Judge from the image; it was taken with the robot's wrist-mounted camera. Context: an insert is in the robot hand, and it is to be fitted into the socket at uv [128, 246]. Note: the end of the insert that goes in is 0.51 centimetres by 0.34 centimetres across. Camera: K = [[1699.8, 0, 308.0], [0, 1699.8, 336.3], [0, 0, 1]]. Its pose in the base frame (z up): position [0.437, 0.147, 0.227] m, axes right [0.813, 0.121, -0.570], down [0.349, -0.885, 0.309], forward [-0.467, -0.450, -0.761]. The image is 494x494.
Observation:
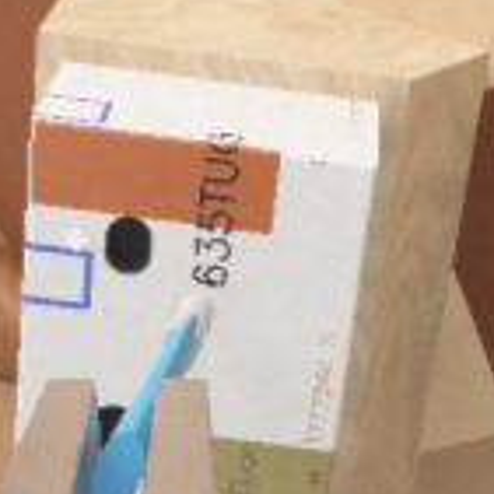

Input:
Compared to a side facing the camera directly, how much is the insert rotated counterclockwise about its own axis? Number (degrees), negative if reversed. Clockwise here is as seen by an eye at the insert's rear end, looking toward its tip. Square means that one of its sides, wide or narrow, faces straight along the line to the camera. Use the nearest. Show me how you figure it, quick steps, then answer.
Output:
Across its tip, its midline runs from (179, 310) to (212, 323)
Square to the camera, that would run from (180, 309) to (211, 325)
So it's rolled about 6° counterclockwise
Final answer: 6
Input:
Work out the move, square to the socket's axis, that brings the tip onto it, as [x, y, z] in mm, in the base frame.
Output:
[-6.4, 4.8, 4.1]
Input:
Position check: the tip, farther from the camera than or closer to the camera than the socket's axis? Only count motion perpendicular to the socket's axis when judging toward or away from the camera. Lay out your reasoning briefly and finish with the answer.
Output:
Tip at (195, 317), socket at (128, 246)
Gap along the axis ≈ 4.1 mm
Pushed straight in, it lands at (200, 299)
Its miss has a component of 30.4 px farther from the camera
Scale that way ≈ 9.09 px/mm
Offset = 30.4 / 9.09 = 3.3 mm
Final answer: Farther
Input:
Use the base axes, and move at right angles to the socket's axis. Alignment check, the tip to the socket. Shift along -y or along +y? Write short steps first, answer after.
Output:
Move right ≈ -8.3 mm, along [0.83, -0.18, -0.53]
Move farther from the camera ≈ -3.4 mm, along [-0.15, -0.98, 0.09]
y: -8.3 × -0.18 + -3.4 × -0.98 = 4.8 mm
Final answer: +y
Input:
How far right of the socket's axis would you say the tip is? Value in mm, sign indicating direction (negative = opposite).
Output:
8.3
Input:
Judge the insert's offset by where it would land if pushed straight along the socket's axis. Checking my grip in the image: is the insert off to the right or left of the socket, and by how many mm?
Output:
Right, 8.3 mm
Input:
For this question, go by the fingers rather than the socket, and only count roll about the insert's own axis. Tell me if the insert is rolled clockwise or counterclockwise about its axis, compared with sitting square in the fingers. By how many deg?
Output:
20° clockwise
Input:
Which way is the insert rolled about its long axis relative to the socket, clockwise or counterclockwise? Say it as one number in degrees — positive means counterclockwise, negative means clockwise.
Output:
-13
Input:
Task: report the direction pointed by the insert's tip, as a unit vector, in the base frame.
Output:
[-0.45, -0.01, -0.89]
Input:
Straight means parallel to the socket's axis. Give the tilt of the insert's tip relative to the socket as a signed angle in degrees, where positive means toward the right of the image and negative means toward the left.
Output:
+6°
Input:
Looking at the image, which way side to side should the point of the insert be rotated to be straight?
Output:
Left
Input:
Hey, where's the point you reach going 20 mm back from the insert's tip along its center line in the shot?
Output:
(148, 412)
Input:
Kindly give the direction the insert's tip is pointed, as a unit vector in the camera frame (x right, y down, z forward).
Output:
[0.15, -0.43, 0.89]
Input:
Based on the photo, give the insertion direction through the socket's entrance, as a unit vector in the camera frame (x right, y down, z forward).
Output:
[0.05, -0.45, 0.89]
